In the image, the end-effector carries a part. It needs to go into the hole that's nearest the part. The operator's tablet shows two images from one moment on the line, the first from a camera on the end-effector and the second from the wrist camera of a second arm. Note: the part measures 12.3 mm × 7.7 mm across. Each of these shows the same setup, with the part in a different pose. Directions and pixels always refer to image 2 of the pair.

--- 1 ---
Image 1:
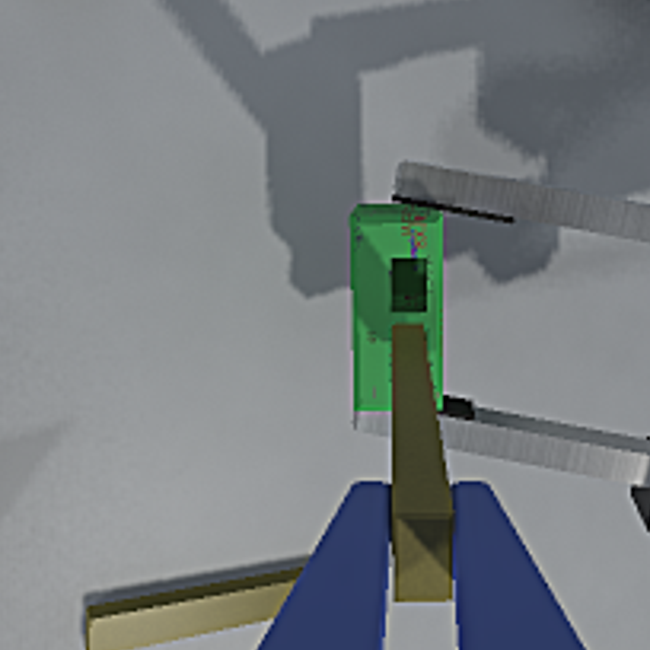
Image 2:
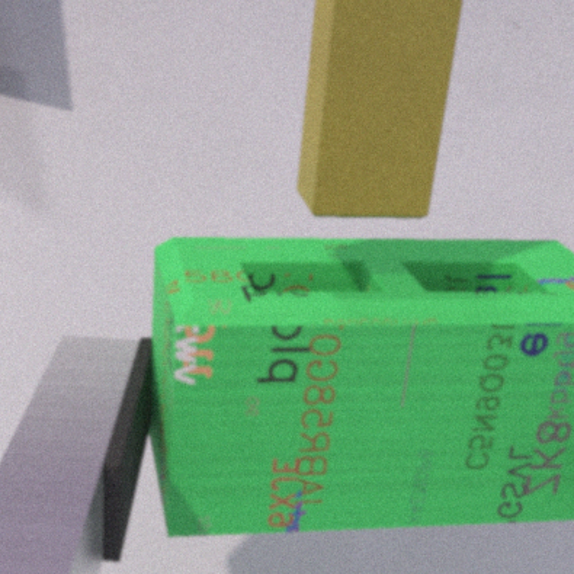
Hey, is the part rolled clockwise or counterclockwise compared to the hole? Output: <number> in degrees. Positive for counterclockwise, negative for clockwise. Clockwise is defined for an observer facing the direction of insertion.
-1

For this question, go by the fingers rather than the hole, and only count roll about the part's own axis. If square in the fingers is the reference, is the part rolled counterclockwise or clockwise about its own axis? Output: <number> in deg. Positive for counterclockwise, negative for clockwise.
0

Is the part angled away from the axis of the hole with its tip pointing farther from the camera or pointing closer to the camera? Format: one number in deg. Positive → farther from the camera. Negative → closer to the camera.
2

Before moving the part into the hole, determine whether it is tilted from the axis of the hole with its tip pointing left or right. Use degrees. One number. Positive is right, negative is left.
-1

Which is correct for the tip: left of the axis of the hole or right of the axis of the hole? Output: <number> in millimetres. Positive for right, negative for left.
4

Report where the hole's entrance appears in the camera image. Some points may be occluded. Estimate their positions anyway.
(311, 275)

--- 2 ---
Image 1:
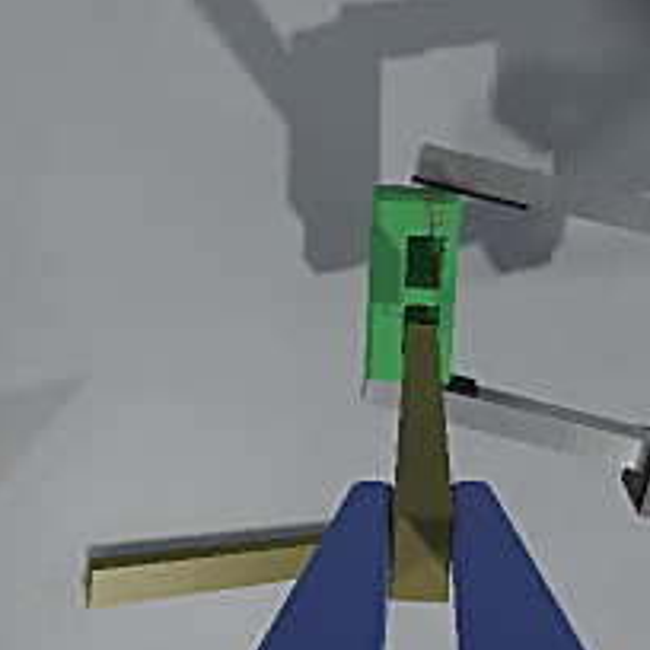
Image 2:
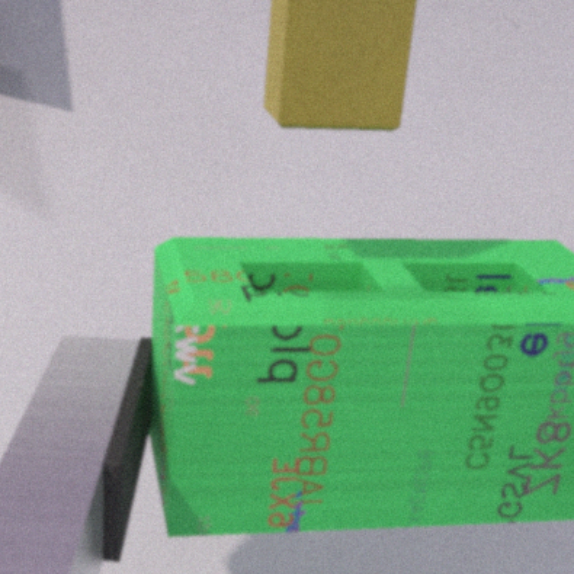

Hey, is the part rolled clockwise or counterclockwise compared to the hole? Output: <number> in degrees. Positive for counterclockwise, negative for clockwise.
0

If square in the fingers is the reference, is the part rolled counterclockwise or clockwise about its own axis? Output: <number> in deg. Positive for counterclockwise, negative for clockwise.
-3

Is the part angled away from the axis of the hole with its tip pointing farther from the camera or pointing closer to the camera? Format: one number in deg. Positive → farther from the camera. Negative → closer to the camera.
0

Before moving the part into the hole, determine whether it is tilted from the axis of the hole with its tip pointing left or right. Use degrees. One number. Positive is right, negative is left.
0

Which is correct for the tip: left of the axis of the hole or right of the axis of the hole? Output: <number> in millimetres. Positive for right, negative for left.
0

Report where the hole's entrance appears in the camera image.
(311, 275)

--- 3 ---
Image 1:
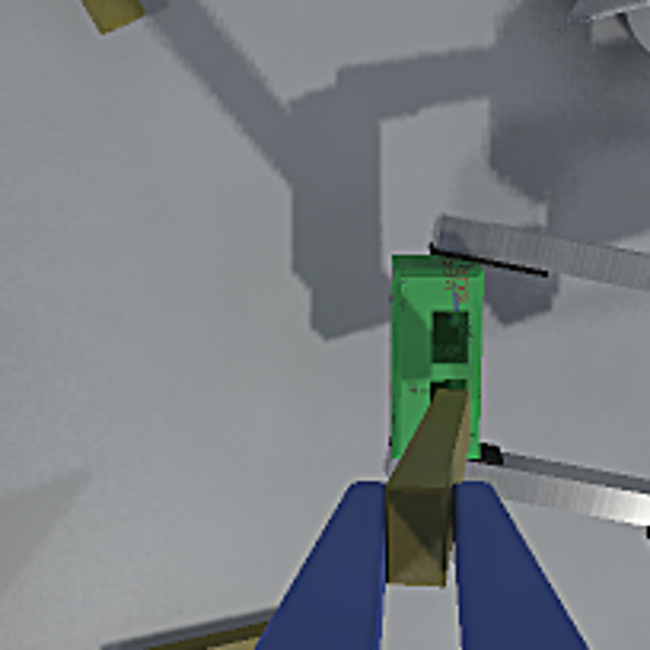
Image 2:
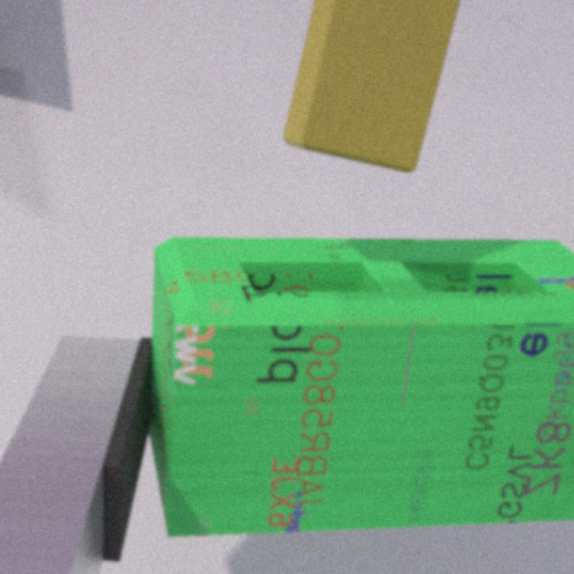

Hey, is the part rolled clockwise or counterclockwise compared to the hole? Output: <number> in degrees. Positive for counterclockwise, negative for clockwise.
1

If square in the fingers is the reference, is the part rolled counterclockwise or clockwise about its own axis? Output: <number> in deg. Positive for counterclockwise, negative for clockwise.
0

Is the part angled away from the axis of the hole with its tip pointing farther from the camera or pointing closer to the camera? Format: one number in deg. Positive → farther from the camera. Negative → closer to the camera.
-13

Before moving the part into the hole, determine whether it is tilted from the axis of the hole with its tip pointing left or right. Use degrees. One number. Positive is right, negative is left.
-8

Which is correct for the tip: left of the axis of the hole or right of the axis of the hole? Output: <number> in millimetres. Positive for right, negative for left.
2

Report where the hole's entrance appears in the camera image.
(311, 275)
